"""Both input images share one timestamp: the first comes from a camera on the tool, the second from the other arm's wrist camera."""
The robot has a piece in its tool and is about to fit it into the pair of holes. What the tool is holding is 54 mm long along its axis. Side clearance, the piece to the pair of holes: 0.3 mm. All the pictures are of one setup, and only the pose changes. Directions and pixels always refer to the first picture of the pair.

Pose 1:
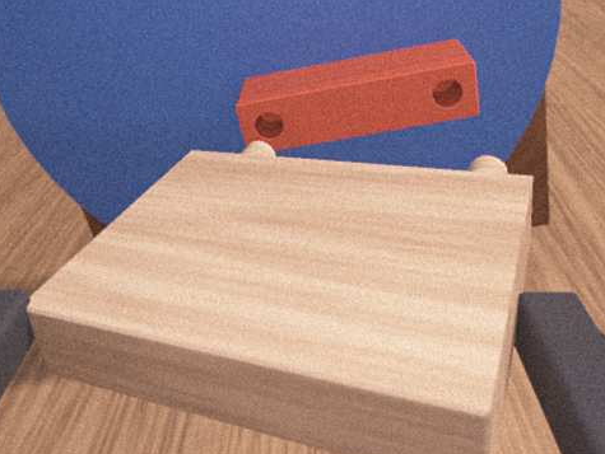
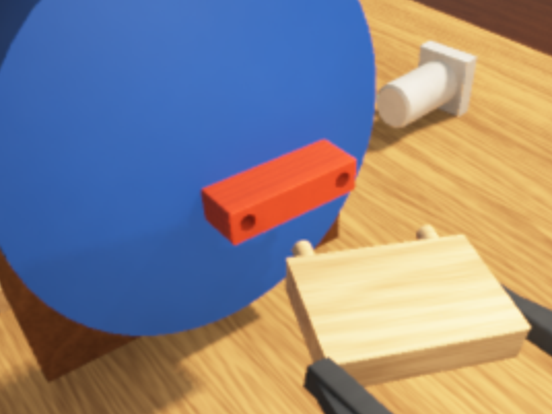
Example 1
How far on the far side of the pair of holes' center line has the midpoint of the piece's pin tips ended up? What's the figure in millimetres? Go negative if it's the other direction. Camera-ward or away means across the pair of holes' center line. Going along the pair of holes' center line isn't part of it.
-4.3

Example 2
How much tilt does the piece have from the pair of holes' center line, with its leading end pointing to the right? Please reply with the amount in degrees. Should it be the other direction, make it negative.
22

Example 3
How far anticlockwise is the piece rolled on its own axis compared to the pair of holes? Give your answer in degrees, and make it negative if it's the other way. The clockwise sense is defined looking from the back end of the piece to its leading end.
-4

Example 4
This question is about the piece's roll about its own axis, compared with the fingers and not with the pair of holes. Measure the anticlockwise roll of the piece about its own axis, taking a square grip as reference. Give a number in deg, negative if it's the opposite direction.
9

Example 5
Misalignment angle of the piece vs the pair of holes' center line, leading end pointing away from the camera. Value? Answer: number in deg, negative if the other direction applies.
-1

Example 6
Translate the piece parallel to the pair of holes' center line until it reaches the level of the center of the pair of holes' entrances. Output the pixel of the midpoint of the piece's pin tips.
(355, 93)

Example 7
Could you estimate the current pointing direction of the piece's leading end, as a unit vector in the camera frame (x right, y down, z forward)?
[0.39, -0.49, 0.78]

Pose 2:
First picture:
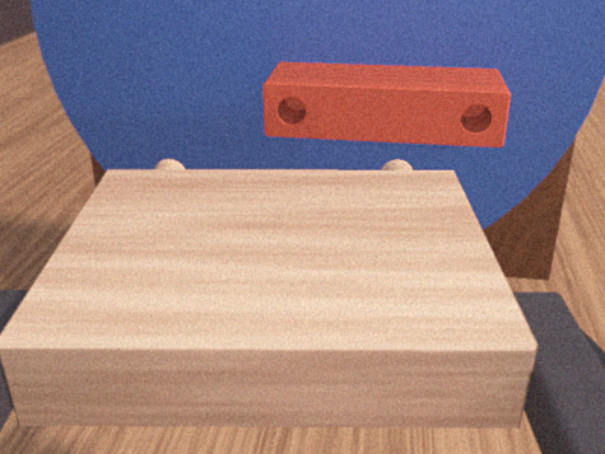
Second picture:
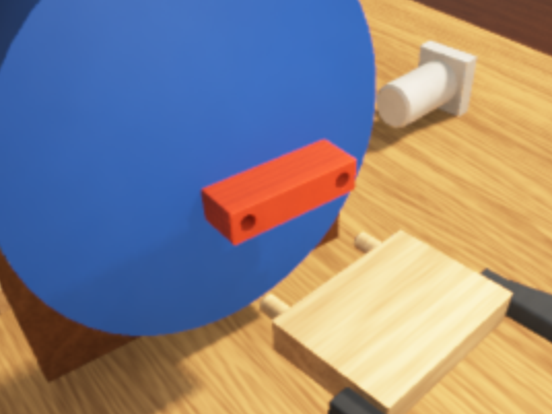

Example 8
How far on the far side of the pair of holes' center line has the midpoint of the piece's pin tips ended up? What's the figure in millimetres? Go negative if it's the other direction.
4.2

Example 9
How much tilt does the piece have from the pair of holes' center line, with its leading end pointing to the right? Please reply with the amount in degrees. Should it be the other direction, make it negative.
-8

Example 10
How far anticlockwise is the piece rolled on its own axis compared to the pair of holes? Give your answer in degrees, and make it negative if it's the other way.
0

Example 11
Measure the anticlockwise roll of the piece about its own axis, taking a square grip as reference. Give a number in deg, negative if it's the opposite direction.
0

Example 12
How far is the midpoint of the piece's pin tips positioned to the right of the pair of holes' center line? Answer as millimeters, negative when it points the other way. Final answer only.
-17.5

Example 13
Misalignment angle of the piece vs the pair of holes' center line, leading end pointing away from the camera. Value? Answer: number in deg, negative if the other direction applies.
0

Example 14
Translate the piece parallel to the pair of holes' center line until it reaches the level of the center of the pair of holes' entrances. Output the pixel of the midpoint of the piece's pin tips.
(306, 114)

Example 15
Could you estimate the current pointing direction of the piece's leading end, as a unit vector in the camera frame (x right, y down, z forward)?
[0.01, -0.43, 0.90]
